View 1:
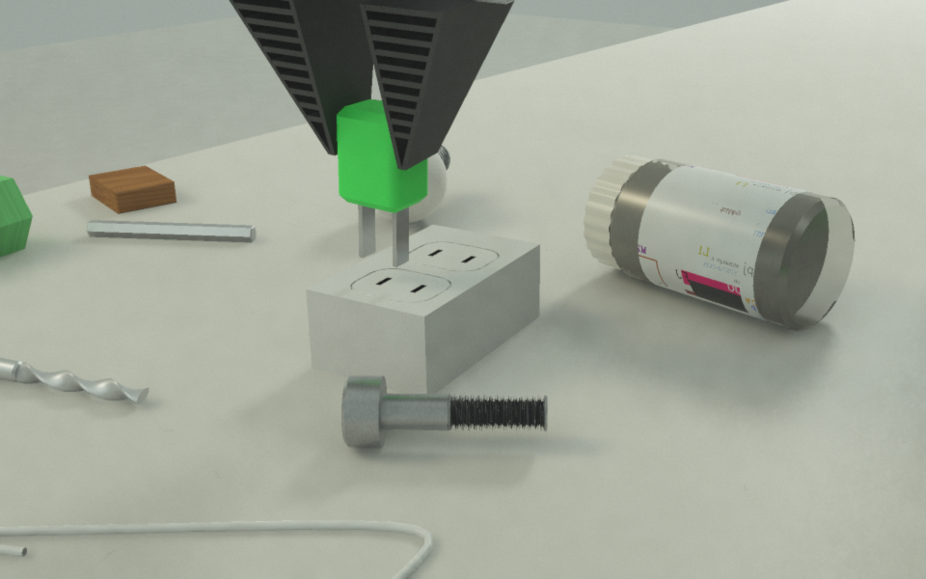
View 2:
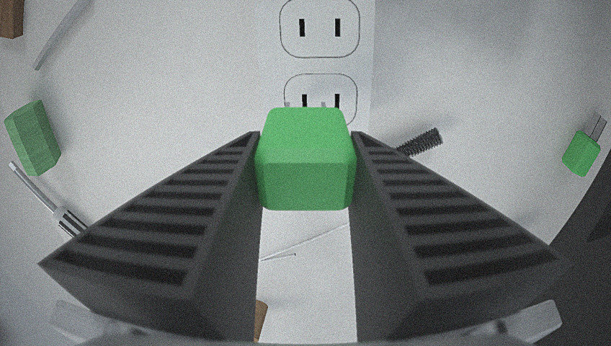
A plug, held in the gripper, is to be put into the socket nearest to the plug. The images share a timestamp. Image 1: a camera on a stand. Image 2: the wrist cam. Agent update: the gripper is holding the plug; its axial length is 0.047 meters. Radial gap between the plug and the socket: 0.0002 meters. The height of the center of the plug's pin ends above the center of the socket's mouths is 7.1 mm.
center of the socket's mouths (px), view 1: (401,284)
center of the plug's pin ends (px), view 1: (384,259)
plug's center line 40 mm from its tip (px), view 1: (382,130)
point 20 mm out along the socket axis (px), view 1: (398,222)
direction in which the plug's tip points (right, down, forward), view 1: [-0.02, 0.92, 0.38]
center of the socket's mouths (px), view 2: (320,101)
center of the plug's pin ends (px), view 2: (305,109)
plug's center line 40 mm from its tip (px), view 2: (305,170)
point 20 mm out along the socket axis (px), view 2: (321,123)
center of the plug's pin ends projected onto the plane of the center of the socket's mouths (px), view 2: (306,102)
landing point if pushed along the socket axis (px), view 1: (385,281)

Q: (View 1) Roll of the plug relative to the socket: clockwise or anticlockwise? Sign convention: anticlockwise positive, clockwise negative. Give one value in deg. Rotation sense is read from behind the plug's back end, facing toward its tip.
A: -2

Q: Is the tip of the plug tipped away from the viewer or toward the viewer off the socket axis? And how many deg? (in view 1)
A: away, 1°

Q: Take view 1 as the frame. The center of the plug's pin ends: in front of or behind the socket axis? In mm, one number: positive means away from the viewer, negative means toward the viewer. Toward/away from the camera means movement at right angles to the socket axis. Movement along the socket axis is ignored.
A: 3.2

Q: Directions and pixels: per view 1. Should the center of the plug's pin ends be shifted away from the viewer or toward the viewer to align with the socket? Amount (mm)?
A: toward, 3.2 mm
